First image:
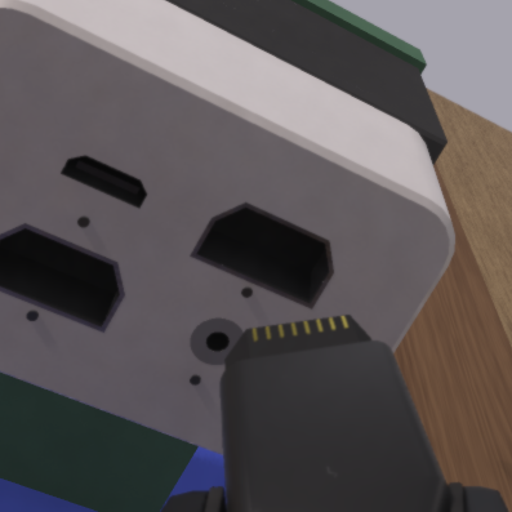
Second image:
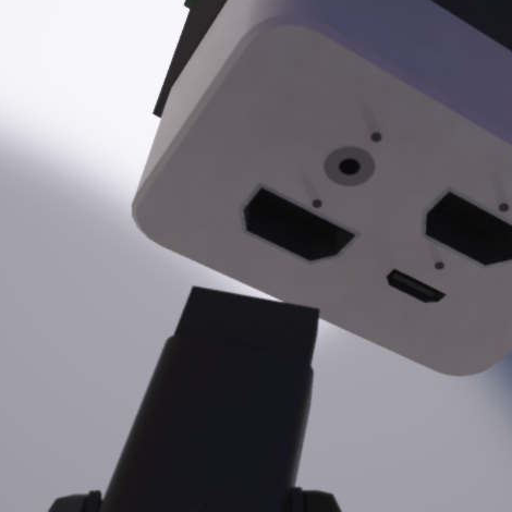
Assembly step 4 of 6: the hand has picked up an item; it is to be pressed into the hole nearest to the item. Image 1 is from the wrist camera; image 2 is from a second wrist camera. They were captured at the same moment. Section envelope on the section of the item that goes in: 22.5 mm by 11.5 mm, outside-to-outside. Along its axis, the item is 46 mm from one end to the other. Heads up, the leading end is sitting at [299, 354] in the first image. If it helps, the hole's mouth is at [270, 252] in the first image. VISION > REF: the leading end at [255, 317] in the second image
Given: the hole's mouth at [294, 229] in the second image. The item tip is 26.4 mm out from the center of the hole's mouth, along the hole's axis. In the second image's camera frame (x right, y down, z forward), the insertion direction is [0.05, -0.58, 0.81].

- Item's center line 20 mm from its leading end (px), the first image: [318, 436]
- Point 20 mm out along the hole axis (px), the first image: [263, 312]
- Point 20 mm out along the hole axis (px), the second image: [288, 304]
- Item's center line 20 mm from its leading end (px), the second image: [225, 420]
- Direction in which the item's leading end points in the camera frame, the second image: [0.19, -0.59, 0.78]
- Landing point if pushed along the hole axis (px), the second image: [267, 214]
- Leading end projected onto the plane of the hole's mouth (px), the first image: [302, 268]

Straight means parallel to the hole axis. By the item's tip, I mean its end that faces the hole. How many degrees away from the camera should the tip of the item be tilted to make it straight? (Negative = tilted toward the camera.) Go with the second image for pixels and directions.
2°

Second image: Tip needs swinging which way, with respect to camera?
Away from the camera.

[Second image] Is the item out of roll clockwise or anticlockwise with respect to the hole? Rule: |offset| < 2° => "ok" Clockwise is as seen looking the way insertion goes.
Anticlockwise

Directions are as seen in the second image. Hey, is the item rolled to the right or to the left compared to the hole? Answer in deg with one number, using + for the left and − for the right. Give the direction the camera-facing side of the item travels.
30

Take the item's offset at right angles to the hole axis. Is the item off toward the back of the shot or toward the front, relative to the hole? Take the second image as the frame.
Toward the front

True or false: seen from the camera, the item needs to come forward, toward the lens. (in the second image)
False

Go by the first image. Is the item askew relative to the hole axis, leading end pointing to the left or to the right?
Left

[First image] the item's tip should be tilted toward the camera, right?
yes
